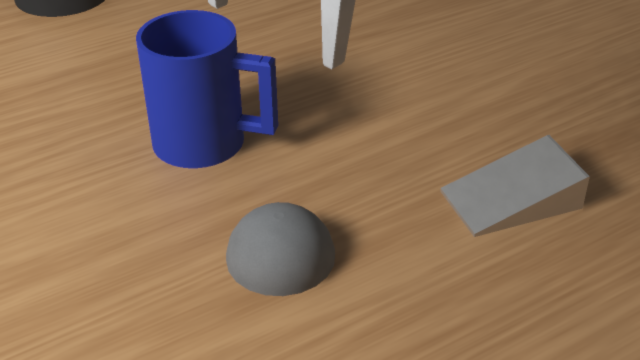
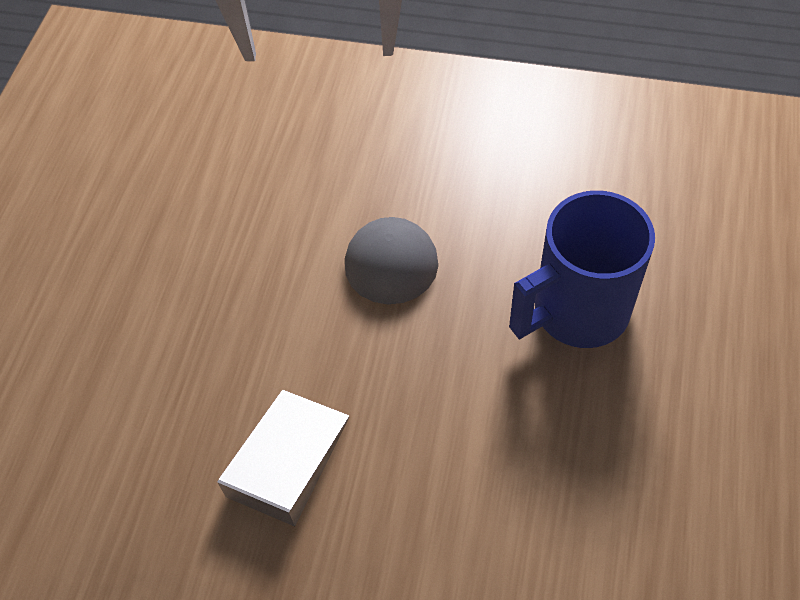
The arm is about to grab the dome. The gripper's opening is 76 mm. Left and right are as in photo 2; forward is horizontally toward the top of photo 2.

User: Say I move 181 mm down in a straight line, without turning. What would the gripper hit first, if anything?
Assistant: The dome
